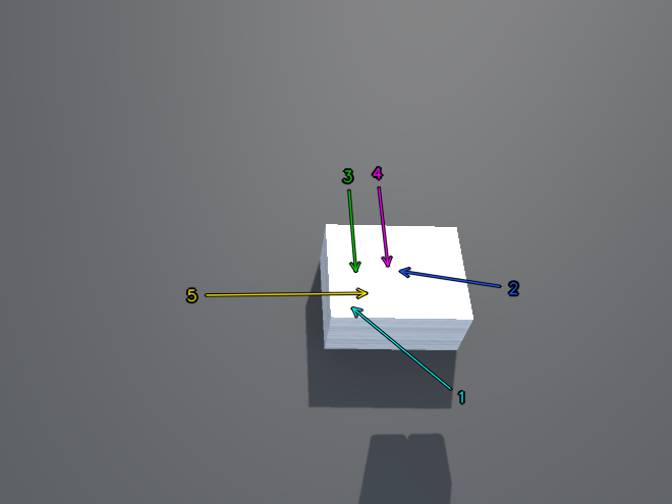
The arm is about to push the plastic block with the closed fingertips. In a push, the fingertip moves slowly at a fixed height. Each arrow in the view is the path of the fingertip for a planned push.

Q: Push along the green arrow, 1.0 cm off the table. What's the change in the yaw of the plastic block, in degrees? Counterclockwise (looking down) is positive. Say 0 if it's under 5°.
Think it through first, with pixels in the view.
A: The push goes from (349, 190) to (355, 271).
In the view, it goes mostly down.
The center of mass is at (391, 287).
The push's line passes left of the center of mass.
Pushing down, left of the center of mass, turns it counterclockwise.
Answer: 11
